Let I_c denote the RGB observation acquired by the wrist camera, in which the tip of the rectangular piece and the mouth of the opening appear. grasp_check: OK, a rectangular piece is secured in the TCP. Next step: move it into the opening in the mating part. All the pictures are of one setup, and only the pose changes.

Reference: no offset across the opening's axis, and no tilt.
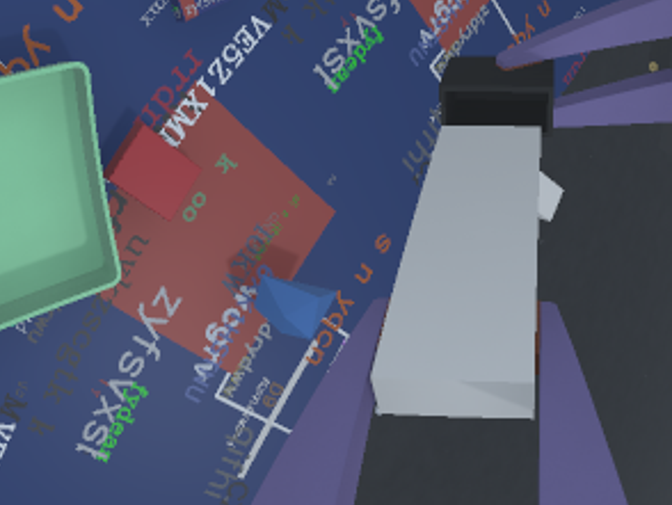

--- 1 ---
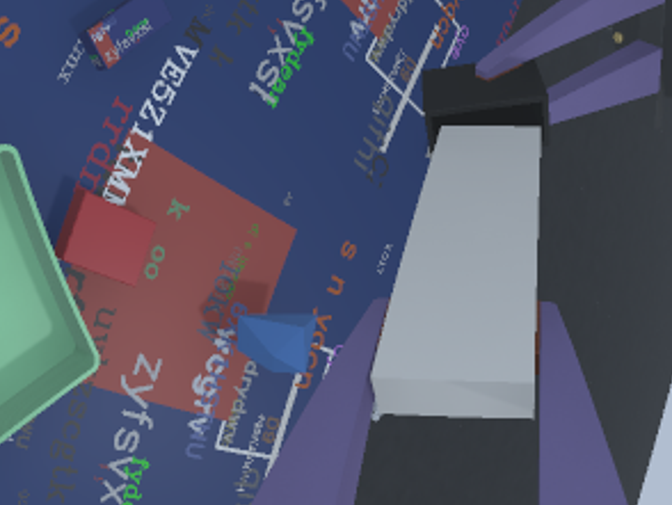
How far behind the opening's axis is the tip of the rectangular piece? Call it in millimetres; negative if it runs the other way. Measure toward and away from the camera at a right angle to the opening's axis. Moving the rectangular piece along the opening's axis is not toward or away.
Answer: 2.3

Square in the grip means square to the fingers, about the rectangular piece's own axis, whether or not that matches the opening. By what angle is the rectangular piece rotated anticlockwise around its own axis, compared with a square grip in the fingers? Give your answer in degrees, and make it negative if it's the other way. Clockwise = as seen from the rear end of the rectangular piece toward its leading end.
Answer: 0

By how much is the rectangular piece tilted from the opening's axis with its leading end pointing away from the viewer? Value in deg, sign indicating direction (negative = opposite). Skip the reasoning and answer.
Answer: 7
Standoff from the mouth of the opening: 3.8 mm

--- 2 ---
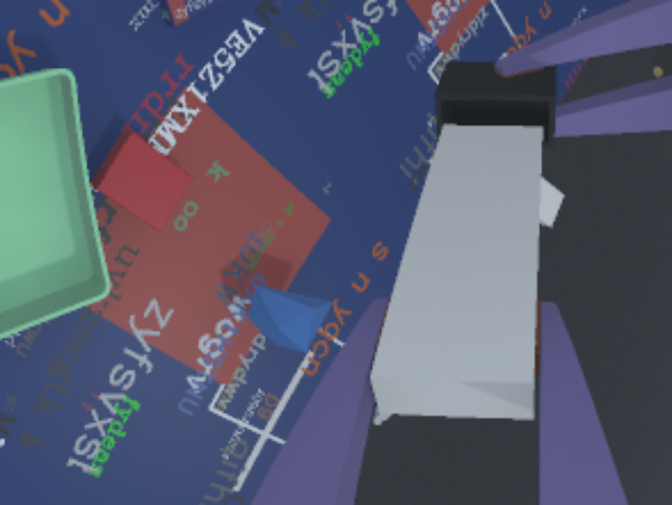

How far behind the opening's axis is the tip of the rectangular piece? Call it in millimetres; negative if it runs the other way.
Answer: 1.9

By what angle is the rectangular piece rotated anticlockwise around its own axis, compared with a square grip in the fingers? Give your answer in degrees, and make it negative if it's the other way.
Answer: 0

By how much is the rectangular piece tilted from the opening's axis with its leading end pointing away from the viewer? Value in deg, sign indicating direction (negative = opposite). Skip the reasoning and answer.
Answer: 0
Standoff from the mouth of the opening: 10.8 mm

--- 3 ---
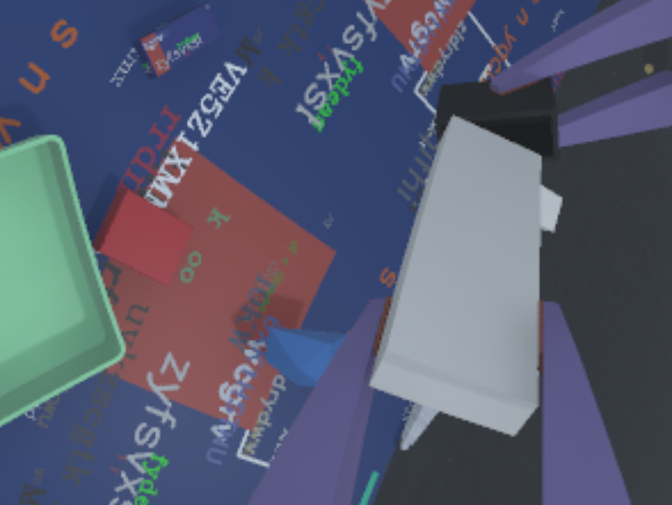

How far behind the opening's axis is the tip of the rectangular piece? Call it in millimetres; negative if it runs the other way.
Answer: 0.2

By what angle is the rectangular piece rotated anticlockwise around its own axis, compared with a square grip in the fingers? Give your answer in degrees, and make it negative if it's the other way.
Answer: -26

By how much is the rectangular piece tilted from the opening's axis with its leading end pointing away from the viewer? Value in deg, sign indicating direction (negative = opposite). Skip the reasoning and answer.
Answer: 2
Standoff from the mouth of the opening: 5.6 mm

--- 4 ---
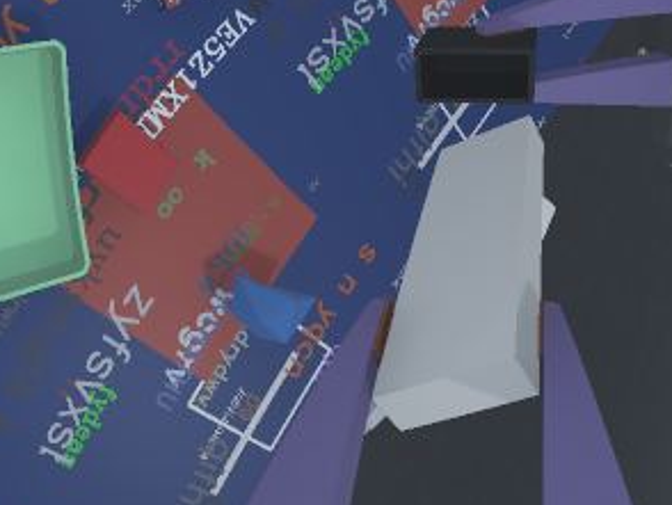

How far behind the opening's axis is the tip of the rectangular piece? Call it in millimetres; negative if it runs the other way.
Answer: 17.3

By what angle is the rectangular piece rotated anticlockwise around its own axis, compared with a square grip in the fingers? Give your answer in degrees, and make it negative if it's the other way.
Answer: 24

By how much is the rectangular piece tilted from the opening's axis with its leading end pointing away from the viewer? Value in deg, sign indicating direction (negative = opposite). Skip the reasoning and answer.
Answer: -3
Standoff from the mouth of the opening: 15.8 mm

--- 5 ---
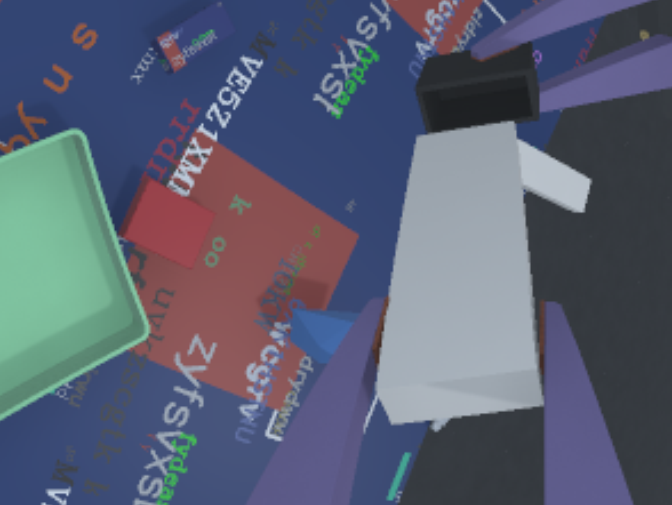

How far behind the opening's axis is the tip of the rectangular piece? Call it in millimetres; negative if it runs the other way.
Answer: 6.3

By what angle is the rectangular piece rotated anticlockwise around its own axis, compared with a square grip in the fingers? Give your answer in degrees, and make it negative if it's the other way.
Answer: 8

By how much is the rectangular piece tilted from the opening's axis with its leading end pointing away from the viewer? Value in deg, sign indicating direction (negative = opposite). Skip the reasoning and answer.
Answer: 1
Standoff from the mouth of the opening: 18.5 mm

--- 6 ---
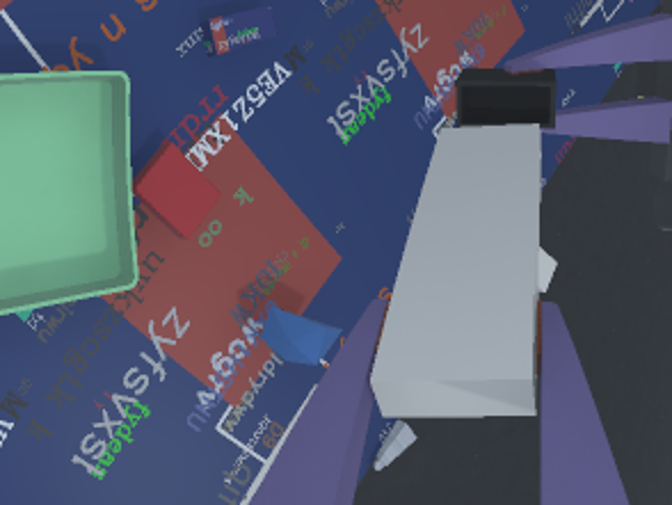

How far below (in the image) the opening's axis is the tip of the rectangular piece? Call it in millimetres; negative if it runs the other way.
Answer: -0.2

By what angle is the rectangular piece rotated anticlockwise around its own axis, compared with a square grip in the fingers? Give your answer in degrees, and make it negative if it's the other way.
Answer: 4

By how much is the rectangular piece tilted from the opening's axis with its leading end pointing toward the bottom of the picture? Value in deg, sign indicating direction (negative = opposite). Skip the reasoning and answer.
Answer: -12

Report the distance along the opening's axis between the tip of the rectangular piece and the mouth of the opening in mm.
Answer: Unclear from nearly end-on: probably 39 to 67 mm. A look from the side would help.

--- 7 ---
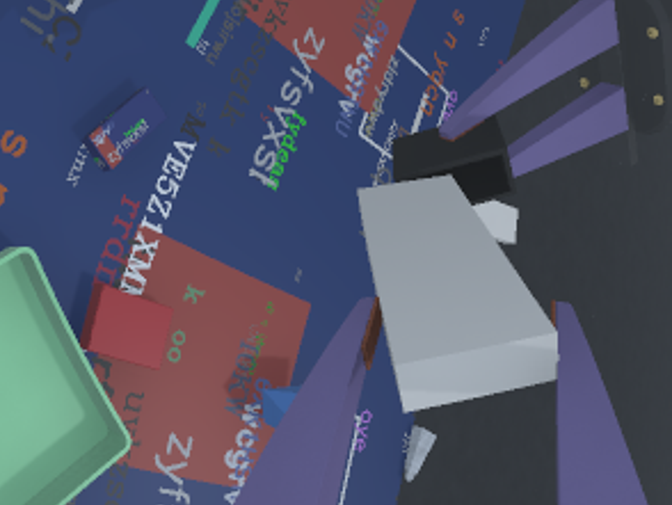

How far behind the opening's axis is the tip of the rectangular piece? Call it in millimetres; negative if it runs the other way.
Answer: -3.5

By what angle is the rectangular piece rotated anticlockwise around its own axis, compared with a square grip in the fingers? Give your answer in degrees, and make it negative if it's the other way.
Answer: 4

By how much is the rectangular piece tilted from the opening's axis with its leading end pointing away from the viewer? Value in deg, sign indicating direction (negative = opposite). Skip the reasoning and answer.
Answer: 12
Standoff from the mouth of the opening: 8.1 mm
